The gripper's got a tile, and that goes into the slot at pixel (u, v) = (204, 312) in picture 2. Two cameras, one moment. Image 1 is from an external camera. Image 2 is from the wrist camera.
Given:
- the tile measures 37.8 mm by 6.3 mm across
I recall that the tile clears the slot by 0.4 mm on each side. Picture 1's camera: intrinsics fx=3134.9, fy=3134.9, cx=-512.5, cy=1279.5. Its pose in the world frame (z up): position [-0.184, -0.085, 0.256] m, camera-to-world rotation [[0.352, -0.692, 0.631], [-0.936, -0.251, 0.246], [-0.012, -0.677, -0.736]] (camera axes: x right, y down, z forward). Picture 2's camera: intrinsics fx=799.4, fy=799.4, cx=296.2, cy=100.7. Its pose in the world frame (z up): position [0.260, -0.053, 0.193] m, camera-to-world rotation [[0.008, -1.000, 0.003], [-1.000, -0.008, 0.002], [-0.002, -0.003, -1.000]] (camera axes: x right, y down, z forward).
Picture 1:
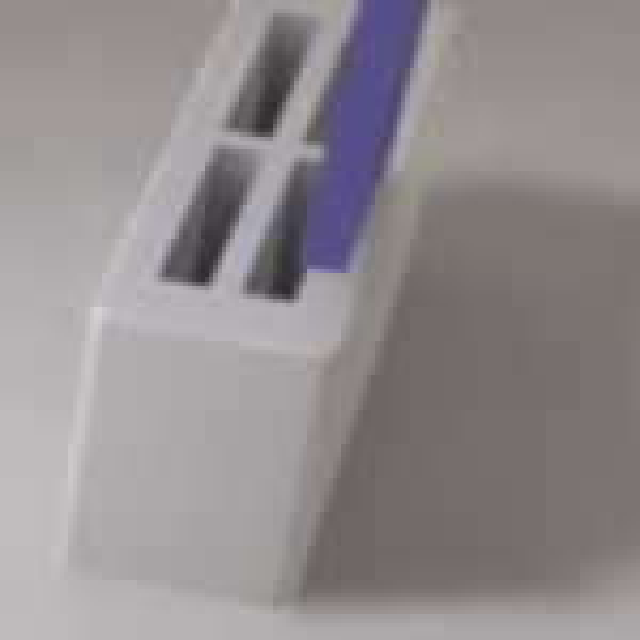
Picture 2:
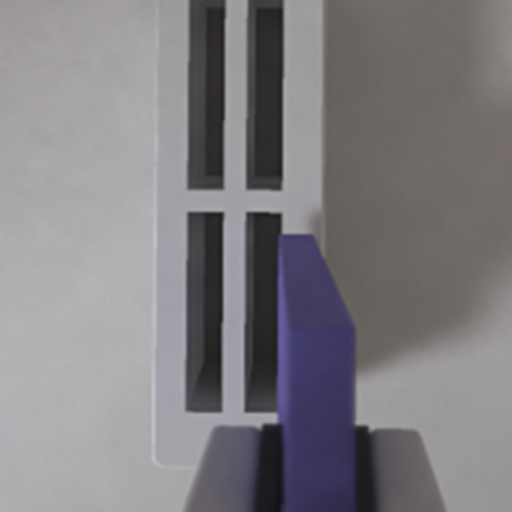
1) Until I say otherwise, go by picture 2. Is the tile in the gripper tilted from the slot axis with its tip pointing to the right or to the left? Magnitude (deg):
left, 1°
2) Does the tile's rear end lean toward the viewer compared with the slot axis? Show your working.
If it were straight, the tile would be seen about 16° from end-on
It's seen about 14° from end-on
Its rear end leans 16 - 14 = 2° toward the viewer, so its tip points away from the viewer
Final answer: yes
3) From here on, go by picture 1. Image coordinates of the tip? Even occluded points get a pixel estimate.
(345, 207)
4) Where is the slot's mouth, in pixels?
(212, 213)
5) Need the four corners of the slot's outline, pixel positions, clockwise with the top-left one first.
(215, 143), (266, 152), (209, 288), (156, 278)
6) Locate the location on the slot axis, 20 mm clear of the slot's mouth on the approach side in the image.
(236, 72)
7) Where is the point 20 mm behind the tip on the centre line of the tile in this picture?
(381, 60)
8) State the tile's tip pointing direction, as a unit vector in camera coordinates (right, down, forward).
[-0.04, 0.70, 0.71]
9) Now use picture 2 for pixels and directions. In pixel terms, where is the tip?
(295, 336)
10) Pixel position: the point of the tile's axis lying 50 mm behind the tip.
(307, 436)
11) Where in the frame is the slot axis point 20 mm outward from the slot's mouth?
(190, 343)
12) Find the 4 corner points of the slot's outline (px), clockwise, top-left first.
(186, 211), (224, 211), (222, 412), (185, 412)
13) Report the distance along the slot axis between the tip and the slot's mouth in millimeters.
5.6 mm
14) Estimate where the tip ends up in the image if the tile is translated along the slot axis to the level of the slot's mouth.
(295, 327)
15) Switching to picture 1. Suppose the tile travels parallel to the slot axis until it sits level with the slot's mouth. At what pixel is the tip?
(337, 245)
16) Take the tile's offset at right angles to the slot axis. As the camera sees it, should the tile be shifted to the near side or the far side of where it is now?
the far side
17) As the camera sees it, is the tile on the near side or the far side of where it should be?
the near side
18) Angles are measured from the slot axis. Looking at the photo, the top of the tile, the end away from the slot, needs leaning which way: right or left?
left
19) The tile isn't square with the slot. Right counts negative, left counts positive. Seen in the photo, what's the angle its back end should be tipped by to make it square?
2°
